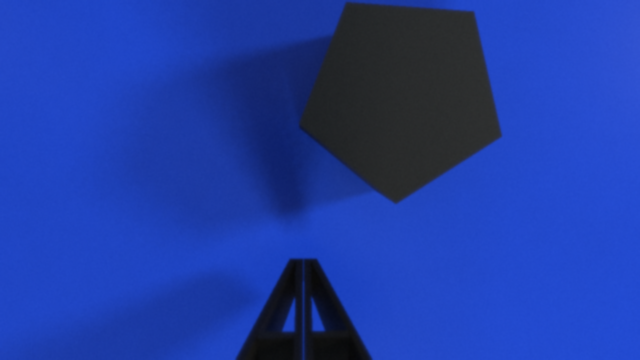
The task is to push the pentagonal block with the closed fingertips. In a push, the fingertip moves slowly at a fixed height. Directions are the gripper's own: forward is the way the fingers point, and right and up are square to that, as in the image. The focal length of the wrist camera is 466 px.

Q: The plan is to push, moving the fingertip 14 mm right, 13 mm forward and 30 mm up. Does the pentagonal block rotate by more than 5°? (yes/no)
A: no

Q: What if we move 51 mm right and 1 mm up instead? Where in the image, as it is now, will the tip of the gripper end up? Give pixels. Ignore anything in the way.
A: [504, 269]
